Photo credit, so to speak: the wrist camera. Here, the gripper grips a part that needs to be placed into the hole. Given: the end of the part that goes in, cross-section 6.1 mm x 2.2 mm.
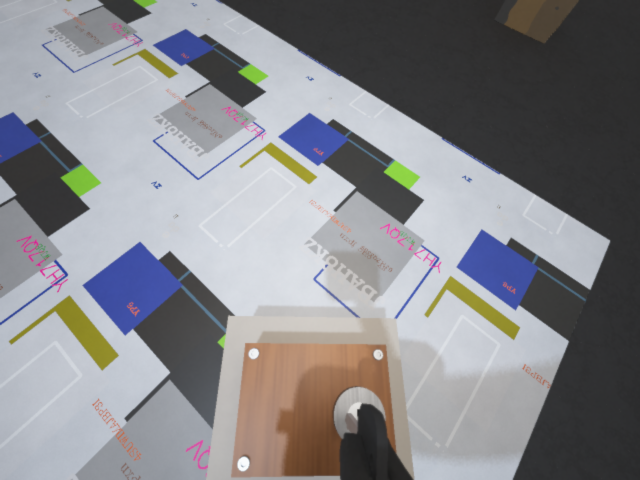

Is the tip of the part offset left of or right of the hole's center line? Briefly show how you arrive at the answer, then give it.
Leading end at (347, 418), hole at (359, 416)
Gap along the axis ≈ 7.7 mm
Pushed straight in, it lands at (344, 416)
Its miss has a component of 14.8 px left
Scale that way ≈ 1.98 px/mm
Offset = 14.8 / 1.98 = 7.5 mm
=> Left

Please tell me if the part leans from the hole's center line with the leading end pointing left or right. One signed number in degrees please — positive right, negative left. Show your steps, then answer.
Leading end at (347, 418)
50 mm back along its center line: (377, 464)
If it were straight, that would be at (375, 450)
The difference has a component of 1.5 px right
At about 3.28 px/mm, that's 1.5 / 3.28 = 0.5 mm
Its rear end leans asin(0.5 / 50) = 1° that way, so its leading end points left
=> -1

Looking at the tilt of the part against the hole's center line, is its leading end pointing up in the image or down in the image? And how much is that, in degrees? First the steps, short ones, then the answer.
Leading end at (347, 418)
50 mm back along its center line: (377, 464)
If it were straight, that would be at (375, 450)
The difference has a component of 14.1 px down in the image
At about 4.14 px/mm, that's 14.1 / 4.14 = 3.4 mm
Its rear end leans asin(3.4 / 50) = 4° that way, so its leading end points up in the image
=> Up, 4 degrees

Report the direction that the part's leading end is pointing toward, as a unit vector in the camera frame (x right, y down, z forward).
[-0.07, 0.35, 0.94]

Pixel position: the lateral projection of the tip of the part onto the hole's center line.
(363, 419)
